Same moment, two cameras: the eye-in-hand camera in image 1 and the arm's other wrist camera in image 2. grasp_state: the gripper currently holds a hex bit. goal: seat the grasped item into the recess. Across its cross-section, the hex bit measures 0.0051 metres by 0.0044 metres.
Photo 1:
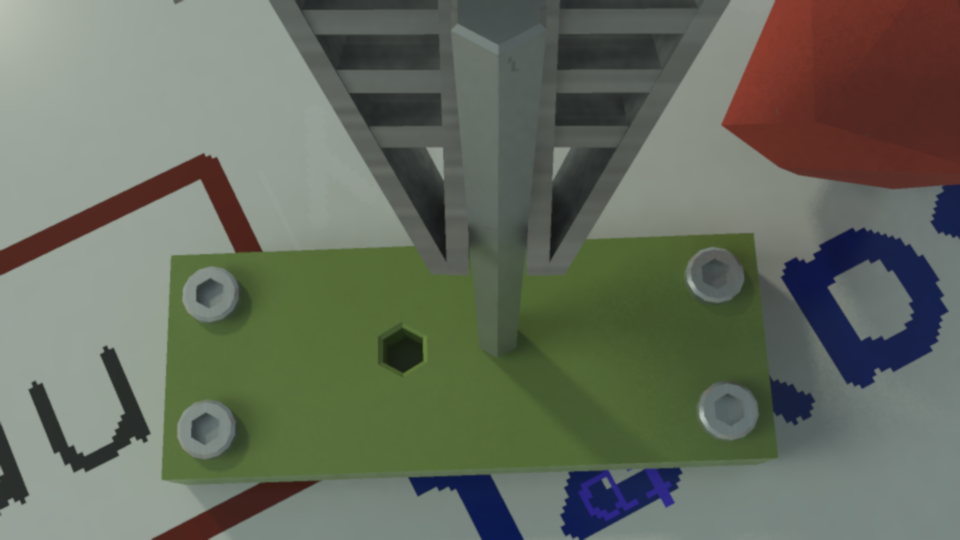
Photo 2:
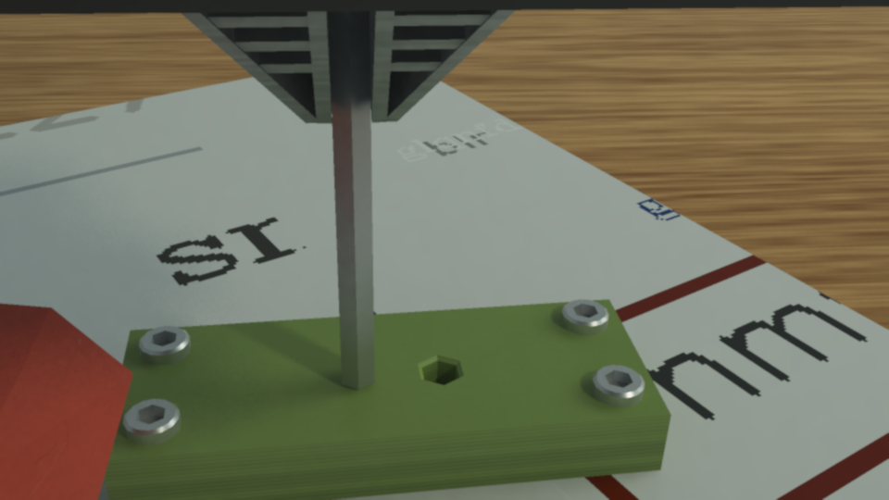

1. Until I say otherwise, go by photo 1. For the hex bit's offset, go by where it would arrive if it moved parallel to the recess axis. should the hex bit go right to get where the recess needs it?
no

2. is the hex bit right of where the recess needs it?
yes

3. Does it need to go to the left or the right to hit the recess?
left

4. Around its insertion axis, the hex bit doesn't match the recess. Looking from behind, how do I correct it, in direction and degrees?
Counter-clockwise by 3°

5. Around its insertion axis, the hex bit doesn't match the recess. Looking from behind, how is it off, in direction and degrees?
Clockwise by 3°

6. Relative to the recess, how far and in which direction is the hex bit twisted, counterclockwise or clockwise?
It's twisted 3° clockwise.

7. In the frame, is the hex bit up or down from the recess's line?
It's up from the line in the frame.

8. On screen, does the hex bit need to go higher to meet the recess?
No
